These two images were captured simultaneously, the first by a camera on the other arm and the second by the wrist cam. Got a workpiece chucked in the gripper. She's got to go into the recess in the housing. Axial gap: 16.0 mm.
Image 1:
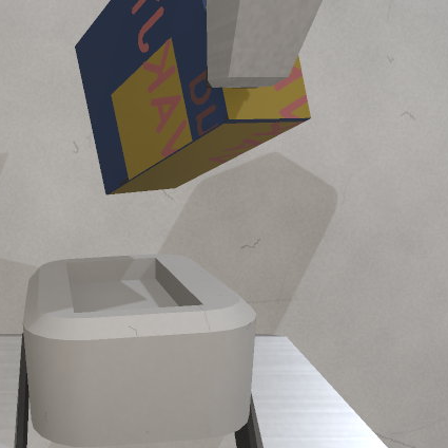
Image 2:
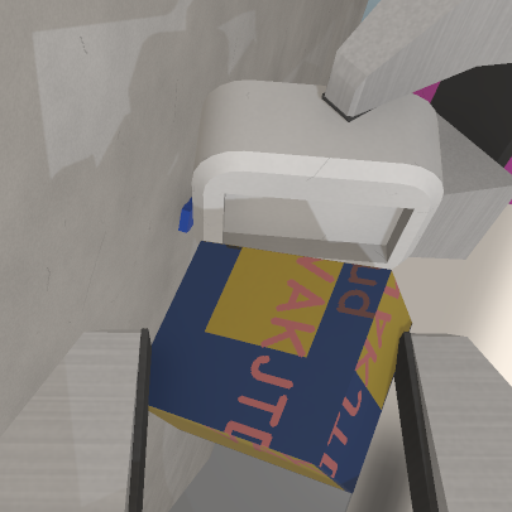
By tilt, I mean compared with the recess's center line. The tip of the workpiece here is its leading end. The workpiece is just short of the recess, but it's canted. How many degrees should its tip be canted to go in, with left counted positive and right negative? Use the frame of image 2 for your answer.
+19°

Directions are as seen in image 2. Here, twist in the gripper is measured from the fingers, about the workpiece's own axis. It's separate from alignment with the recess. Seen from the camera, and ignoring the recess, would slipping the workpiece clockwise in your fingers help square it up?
Yes

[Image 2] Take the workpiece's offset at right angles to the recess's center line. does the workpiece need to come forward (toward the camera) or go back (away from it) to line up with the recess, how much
back, 11 mm

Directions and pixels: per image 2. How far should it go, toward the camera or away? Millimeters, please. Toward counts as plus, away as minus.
-11 mm

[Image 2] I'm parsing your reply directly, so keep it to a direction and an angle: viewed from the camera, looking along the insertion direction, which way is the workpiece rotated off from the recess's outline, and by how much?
counterclockwise 26°

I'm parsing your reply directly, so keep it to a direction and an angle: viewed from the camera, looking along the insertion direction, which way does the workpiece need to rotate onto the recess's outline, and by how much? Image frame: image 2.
clockwise 26°

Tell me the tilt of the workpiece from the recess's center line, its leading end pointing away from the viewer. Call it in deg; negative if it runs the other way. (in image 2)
-6

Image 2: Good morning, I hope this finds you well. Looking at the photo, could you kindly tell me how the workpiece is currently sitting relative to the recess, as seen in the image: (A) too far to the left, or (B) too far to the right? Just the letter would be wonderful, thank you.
A
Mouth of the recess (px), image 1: (122,280)
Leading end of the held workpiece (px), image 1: (195,161)
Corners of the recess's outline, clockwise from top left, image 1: (65,262), (155,257), (203,304), (74,312)
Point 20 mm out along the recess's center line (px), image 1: (119,135)
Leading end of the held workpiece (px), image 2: (304,280)
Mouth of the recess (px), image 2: (311,230)
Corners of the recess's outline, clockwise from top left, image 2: (224,193), (414,208), (386,263), (222,249)
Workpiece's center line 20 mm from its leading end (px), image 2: (249,415)
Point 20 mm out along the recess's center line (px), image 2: (308,341)
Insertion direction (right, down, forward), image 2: [0.09, -0.90, 0.43]
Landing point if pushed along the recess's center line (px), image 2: (307,186)
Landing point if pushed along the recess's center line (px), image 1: (192,272)

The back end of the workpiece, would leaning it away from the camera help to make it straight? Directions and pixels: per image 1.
No

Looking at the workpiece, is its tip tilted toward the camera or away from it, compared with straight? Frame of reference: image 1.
toward
